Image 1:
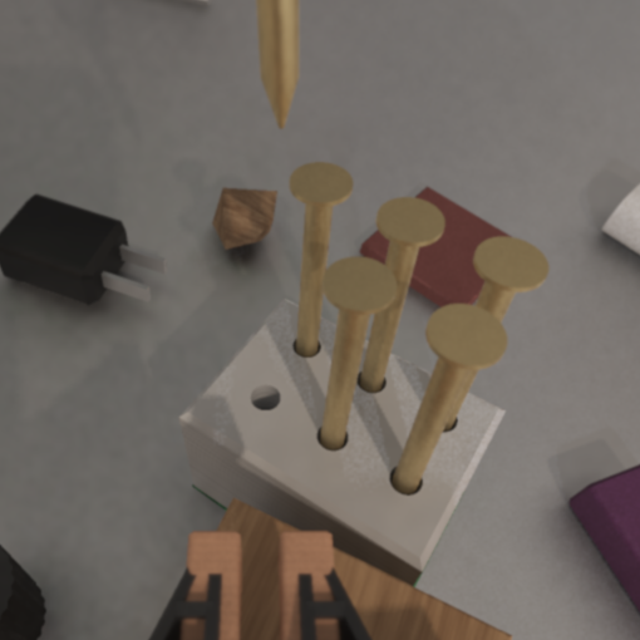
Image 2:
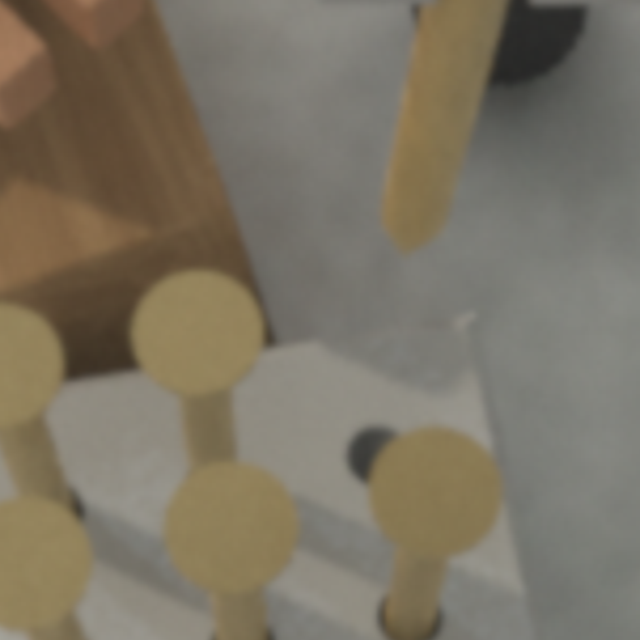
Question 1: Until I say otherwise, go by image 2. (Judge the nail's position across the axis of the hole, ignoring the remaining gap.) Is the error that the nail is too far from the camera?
No
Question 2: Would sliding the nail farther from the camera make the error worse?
No
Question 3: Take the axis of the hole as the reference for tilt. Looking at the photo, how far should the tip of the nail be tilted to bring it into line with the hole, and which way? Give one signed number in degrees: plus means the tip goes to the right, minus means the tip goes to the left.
3°
